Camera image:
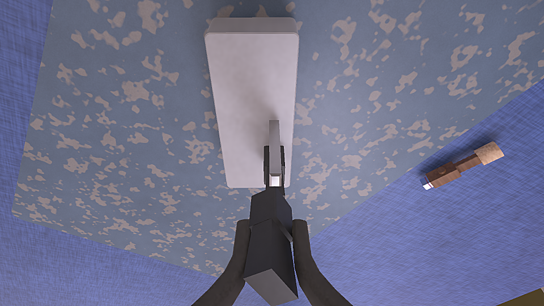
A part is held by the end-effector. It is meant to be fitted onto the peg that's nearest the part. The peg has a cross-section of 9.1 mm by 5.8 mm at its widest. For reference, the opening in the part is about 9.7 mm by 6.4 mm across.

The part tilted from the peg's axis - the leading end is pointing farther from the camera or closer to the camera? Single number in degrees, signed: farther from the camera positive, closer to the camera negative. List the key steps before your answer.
If it were straight, the part would be seen about 51° from end-on
It's seen about 42° from end-on
Its back end leans 51 - 42 = 9° closer to the camera, so its leading end points farther from the camera
Final answer: 9

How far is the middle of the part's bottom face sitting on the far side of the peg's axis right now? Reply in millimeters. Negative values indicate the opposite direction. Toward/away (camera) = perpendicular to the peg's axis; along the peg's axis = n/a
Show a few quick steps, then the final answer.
Leading end at (271, 202), peg at (275, 181)
Gap along the axis ≈ 11.3 mm
Pushed straight on, it lands at (271, 183)
Its miss has a component of 2.3 px farther from the camera
Scale that way ≈ 1.4 px/mm
Offset = 2.3 / 1.4 = 1.6 mm
Final answer: 1.6

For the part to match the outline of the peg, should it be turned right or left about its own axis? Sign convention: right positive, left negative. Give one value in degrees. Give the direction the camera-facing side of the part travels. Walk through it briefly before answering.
Across its leading end, its midline runs from (259, 207) to (284, 197)
Matched to the peg, that would run from (257, 202) to (285, 202)
So it's rolled about 29° left
Final answer: 29

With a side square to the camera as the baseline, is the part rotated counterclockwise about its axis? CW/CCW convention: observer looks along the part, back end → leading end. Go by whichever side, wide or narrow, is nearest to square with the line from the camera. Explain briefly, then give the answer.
Across its leading end, its midline runs from (259, 207) to (284, 197)
Square to the camera, that would run from (257, 202) to (285, 202)
So it's rolled about 29° counterclockwise
Final answer: Yes

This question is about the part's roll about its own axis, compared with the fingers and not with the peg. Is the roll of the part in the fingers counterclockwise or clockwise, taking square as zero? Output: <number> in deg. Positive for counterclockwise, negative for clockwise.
29
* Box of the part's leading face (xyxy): [250, 184, 292, 218]
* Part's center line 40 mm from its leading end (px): (271, 282)
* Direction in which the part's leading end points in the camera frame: [0.00, -0.54, 0.84]
